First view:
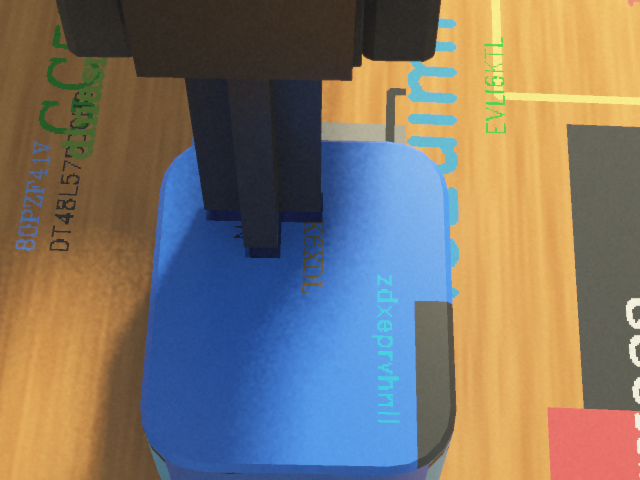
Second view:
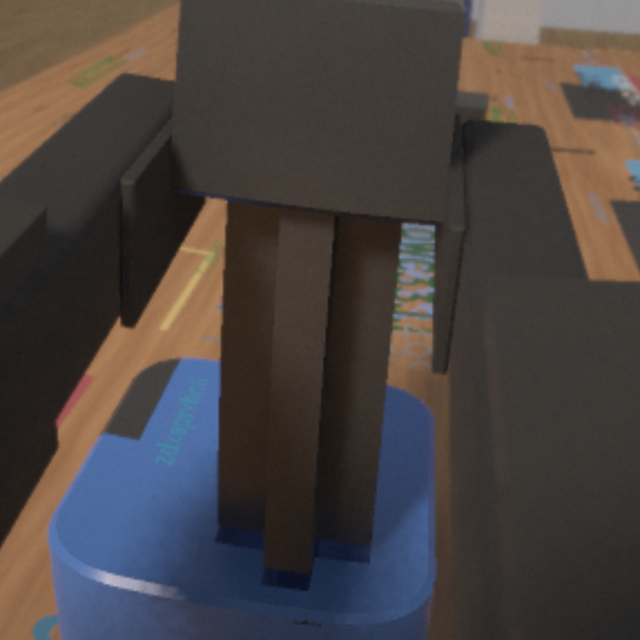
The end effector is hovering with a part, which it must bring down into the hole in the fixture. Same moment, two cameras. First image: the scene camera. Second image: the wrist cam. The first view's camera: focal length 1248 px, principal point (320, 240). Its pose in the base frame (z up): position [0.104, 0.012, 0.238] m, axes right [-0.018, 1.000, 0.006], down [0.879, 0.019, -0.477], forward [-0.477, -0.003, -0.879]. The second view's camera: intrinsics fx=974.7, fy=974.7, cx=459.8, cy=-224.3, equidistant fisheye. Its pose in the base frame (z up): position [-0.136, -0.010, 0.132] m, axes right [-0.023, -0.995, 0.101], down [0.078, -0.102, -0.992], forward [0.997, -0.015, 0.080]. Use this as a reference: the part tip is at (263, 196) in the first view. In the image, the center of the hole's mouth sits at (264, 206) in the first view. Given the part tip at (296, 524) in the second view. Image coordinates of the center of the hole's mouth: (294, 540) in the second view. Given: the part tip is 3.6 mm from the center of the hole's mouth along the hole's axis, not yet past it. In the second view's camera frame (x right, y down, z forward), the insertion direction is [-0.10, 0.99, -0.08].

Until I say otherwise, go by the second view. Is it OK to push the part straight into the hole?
Yes. It's lined up and straight, so guide it straight in.

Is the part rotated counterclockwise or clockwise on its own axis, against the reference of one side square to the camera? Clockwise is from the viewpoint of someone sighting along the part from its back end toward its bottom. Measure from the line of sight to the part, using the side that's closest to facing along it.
clockwise
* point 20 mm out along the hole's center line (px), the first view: (261, 151)
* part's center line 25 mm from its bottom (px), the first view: (258, 123)
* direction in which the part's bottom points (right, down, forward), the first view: [-0.01, 0.48, 0.88]
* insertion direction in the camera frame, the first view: [-0.01, 0.48, 0.88]
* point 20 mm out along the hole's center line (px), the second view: (299, 440)
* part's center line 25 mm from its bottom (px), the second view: (303, 392)
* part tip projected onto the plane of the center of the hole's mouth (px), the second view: (295, 541)
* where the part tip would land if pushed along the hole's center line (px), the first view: (263, 206)

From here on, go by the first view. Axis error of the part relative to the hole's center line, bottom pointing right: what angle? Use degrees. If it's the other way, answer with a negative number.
0
